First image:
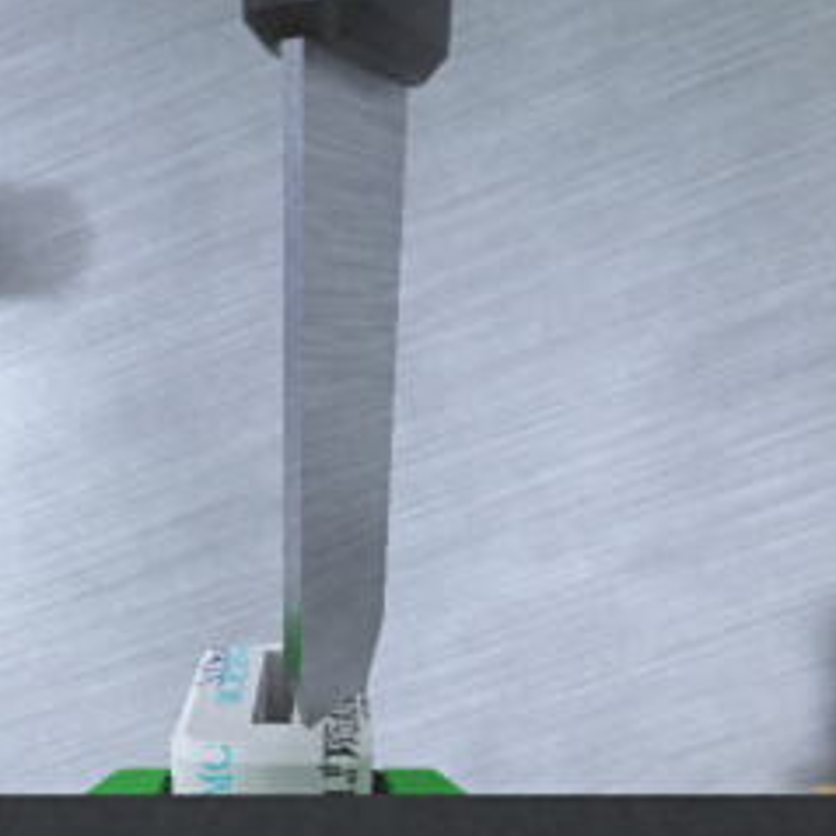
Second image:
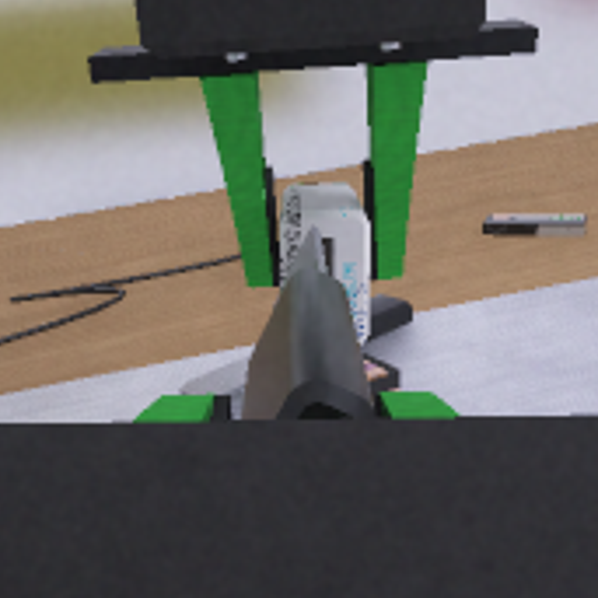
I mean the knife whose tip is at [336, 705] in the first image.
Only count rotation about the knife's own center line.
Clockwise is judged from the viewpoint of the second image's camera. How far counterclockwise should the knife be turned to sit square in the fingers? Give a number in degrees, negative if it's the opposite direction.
27
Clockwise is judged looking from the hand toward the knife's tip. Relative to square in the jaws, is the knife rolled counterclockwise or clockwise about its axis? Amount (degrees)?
27° clockwise
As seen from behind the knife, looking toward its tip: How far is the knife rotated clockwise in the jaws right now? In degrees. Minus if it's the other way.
27
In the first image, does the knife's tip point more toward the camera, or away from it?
away
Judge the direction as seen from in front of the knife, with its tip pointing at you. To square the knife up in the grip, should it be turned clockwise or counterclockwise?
clockwise
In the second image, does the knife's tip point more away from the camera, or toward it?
away
